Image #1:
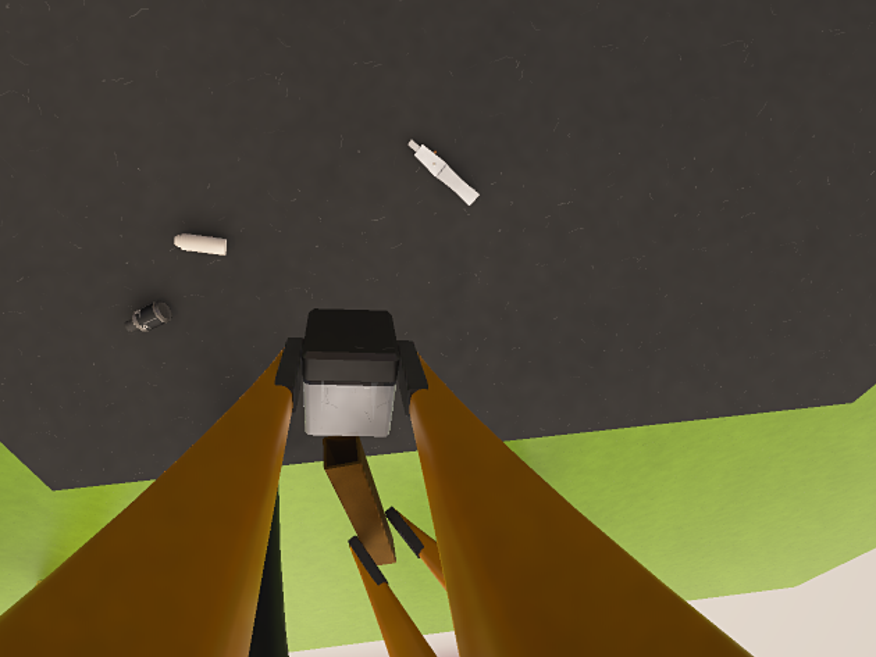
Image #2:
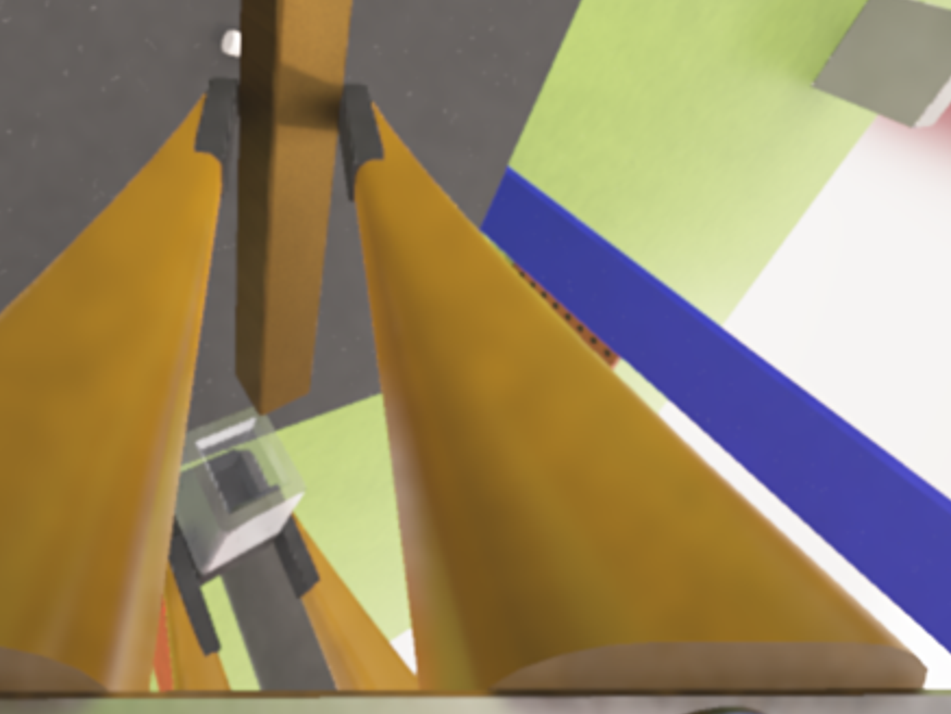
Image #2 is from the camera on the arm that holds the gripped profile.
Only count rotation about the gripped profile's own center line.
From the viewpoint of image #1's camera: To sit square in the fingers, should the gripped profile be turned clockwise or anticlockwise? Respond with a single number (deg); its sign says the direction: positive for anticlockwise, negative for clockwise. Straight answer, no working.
30
